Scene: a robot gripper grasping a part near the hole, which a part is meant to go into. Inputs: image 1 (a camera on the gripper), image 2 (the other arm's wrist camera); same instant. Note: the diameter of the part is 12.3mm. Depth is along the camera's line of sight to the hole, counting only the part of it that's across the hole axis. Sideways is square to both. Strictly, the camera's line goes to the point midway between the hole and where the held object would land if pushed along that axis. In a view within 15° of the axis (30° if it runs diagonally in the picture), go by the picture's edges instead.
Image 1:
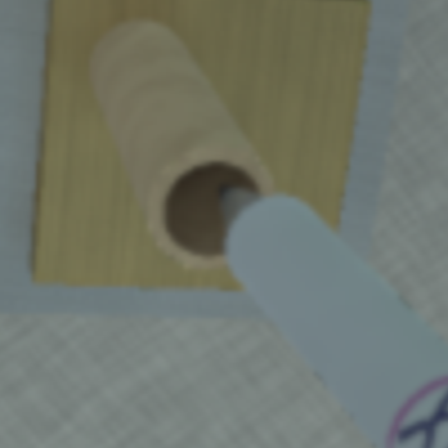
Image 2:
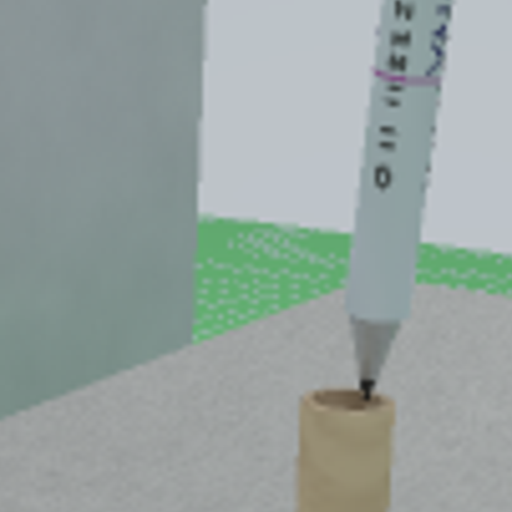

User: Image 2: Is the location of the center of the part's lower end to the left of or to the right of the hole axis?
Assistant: Right

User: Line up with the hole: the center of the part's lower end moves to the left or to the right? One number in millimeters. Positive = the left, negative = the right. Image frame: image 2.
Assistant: 3.3

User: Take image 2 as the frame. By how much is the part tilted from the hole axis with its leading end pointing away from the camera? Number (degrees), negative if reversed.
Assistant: 8

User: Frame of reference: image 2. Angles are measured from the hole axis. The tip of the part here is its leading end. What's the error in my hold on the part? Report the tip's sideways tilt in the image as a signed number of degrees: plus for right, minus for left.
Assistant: -4°

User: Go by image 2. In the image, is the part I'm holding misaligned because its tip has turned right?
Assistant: No
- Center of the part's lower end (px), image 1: (222, 188)
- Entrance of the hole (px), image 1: (213, 209)
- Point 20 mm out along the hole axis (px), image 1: (245, 273)
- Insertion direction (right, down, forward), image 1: [0.00, -0.39, 0.92]
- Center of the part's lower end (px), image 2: (365, 398)
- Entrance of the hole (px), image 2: (348, 399)
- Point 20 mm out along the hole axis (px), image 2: (353, 296)
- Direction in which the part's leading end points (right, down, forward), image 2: [-0.12, 0.88, 0.45]
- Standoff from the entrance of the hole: 0.2 mm
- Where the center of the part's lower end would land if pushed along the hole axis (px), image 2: (365, 400)
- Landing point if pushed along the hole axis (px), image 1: (222, 188)
